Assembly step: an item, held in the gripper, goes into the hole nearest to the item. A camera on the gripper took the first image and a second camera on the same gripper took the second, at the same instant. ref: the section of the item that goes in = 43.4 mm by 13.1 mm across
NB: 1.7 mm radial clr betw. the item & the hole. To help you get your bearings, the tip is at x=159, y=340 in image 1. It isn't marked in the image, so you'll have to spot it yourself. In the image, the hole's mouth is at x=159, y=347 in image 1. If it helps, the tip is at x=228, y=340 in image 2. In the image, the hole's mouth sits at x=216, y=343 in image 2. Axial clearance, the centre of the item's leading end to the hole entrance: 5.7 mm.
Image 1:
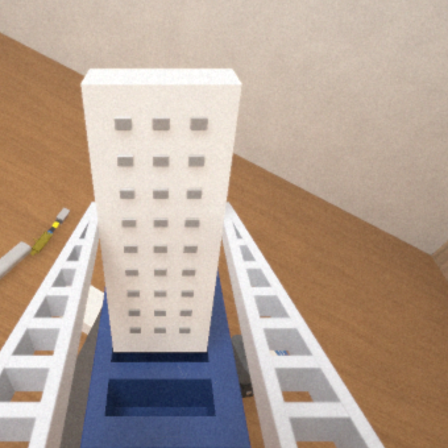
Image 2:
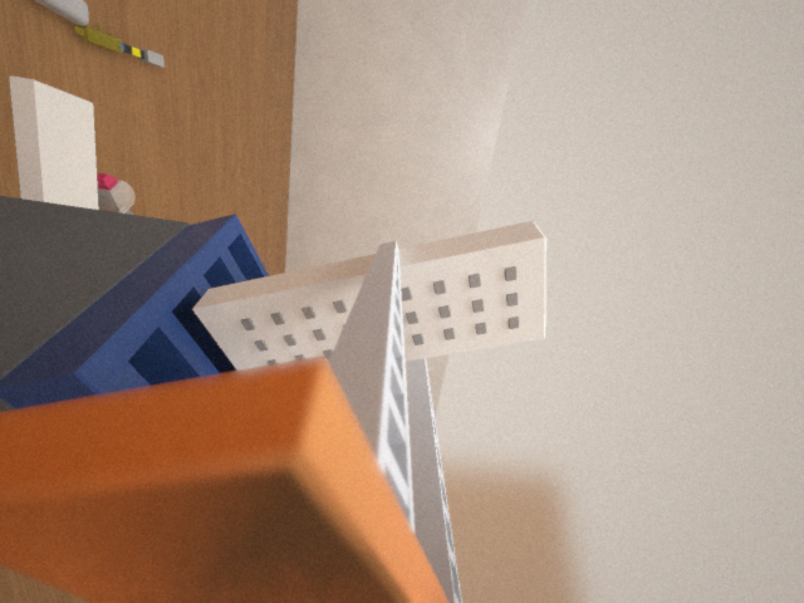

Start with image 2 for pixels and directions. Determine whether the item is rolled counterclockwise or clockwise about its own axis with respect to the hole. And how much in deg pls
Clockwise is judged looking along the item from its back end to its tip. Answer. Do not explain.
0°
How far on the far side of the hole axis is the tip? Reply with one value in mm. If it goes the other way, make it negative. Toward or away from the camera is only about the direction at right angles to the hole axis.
0.0
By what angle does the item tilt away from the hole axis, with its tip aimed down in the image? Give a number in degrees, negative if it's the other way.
0
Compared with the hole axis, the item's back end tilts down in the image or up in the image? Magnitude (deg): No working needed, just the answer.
0°
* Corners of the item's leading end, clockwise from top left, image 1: x=117, y=330, x=202, y=330, x=204, y=351, x=115, y=351
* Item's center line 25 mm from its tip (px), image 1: x=160, y=306
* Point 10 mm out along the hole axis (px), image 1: x=159, y=334
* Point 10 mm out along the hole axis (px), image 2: x=238, y=339
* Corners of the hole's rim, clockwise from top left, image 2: x=193, y=286, x=250, y=367, x=236, y=395, x=171, y=311
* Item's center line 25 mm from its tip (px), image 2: x=285, y=330
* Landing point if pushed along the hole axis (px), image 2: x=216, y=343
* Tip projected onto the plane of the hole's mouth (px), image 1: x=159, y=347
